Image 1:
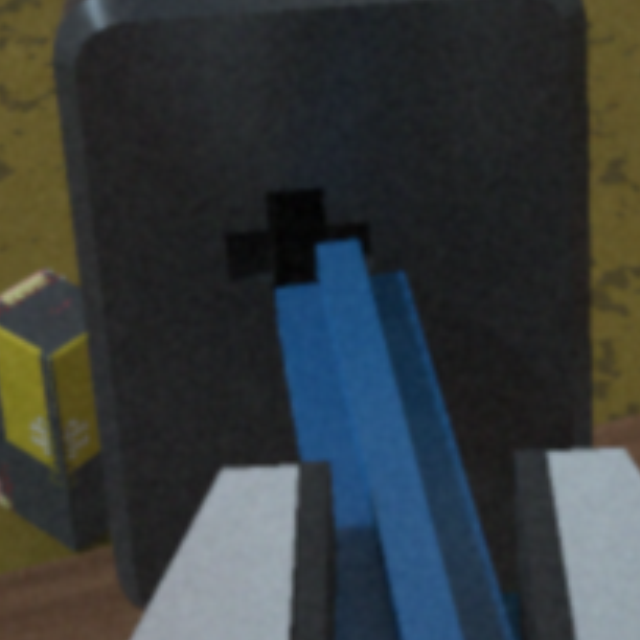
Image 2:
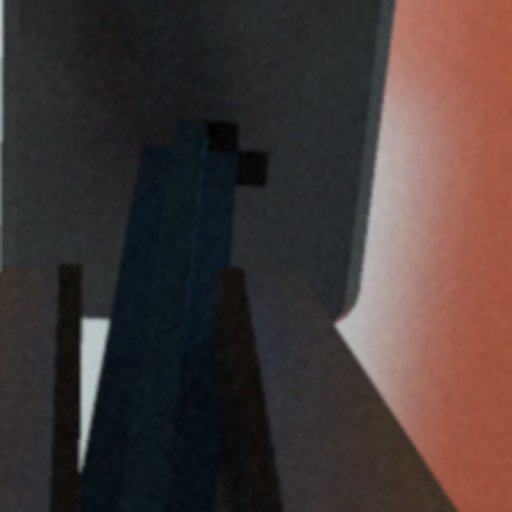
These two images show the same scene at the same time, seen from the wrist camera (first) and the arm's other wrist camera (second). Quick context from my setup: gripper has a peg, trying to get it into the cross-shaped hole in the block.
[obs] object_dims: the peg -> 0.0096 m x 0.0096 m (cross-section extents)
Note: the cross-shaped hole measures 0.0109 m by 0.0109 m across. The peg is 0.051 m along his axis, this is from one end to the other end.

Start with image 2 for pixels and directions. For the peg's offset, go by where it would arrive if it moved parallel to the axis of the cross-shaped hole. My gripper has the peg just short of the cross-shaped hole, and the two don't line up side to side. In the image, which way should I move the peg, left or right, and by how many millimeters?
Right, 2.6 mm
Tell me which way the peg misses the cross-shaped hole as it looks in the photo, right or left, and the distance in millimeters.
Left, 2.6 millimeters
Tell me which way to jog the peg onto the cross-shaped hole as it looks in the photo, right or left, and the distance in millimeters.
Right, 2.6 millimeters
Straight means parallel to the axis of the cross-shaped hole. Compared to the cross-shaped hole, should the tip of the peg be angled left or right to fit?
Left.
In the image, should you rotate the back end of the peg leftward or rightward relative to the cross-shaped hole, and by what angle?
Rightward, 5°
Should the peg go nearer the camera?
No
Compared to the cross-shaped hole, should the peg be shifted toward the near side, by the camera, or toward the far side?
Toward the far side, 2.7 mm.
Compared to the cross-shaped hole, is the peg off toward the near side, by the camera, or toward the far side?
Toward the near side, 2.7 mm.
